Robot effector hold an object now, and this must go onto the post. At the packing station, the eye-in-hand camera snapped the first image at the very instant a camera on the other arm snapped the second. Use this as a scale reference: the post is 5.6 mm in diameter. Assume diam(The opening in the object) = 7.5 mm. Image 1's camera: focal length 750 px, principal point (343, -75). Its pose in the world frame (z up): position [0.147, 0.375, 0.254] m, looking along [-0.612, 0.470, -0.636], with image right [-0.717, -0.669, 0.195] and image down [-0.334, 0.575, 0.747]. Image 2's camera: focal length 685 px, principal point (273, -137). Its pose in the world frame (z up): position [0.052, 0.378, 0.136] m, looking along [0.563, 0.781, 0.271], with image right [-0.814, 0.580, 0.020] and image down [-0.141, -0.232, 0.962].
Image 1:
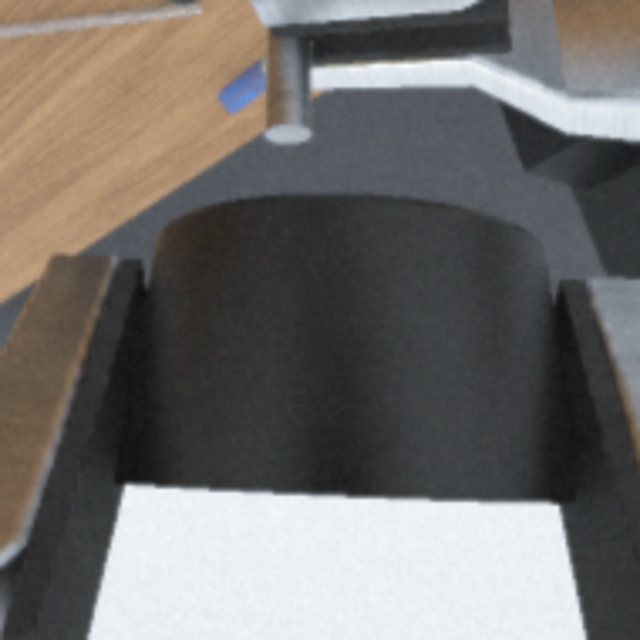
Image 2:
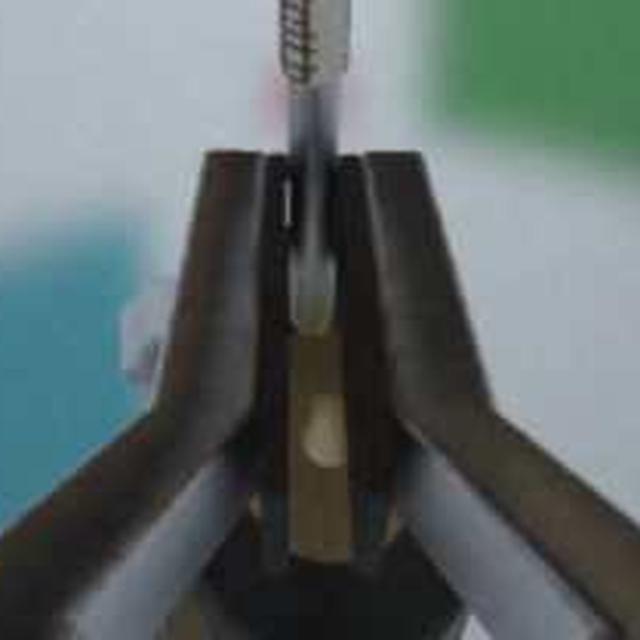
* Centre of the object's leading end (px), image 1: (350, 249)
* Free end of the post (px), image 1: (288, 134)
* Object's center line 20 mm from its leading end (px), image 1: (343, 477)
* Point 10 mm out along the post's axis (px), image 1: (287, 220)
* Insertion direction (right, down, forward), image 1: [-0.04, -0.78, 0.62]
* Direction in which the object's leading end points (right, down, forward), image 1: [0.03, -0.81, 0.59]
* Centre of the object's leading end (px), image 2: (328, 429)
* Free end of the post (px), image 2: (311, 312)
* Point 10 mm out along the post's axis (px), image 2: (311, 359)
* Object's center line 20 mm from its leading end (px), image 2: (329, 495)
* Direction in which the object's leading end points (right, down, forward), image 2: [-0.04, -0.87, -0.49]
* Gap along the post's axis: 13 mm
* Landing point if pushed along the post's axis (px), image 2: (330, 368)
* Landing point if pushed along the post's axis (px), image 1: (345, 134)

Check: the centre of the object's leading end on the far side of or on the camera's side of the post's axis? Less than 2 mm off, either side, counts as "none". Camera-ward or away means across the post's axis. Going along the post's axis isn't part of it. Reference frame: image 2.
Camera's side

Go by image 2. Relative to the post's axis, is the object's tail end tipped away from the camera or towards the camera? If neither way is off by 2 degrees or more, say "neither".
Away

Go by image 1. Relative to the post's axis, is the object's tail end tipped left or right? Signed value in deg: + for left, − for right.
4

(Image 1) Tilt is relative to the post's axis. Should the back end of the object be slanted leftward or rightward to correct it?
It should be slanted rightward.

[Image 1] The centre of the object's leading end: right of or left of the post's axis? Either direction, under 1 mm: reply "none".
Right

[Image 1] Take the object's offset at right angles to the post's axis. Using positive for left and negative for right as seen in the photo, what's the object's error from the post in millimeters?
-7 mm
